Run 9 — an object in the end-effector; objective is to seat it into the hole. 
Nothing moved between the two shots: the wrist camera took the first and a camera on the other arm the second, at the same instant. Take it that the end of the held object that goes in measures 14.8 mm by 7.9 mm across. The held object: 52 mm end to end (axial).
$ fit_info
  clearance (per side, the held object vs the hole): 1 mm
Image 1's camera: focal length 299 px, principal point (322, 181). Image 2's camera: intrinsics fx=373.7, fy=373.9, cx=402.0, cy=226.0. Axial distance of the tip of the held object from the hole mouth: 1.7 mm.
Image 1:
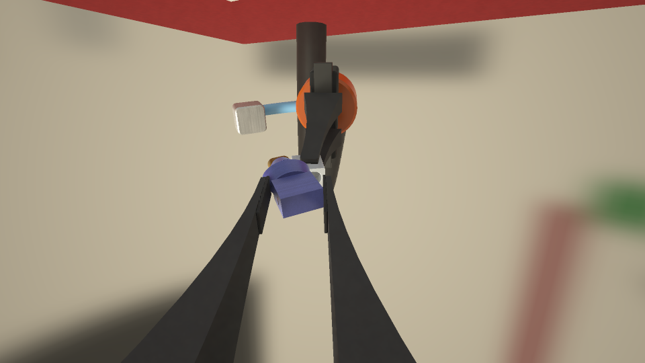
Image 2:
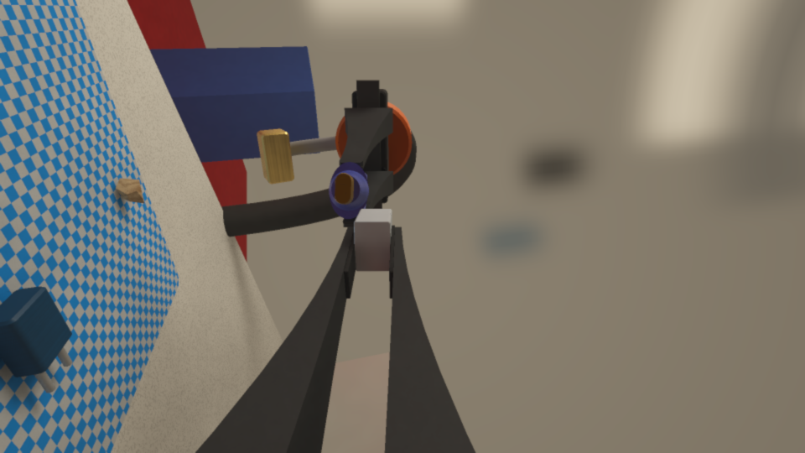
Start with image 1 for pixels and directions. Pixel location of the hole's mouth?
(309, 178)

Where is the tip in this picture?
(278, 162)

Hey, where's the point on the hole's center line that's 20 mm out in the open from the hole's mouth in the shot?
(313, 193)

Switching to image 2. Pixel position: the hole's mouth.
(376, 231)

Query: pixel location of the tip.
(343, 188)

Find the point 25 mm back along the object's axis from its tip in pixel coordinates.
(350, 191)

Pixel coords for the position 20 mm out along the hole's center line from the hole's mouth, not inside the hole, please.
(378, 220)

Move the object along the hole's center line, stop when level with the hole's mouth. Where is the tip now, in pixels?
(342, 189)

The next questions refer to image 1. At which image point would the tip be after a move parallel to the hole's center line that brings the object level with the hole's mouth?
(278, 160)

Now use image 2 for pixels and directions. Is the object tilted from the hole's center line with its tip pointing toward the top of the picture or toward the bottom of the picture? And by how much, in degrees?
Up, 13°

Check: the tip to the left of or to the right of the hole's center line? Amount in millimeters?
Left, 15.4 mm

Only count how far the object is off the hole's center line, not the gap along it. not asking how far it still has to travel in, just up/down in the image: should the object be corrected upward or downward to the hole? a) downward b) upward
a

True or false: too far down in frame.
False

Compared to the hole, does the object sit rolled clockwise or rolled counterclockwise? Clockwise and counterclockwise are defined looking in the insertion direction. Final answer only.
Counterclockwise

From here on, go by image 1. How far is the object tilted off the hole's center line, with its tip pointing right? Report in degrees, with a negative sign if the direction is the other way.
-13

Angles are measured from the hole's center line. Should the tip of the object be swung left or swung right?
It should be swung right.
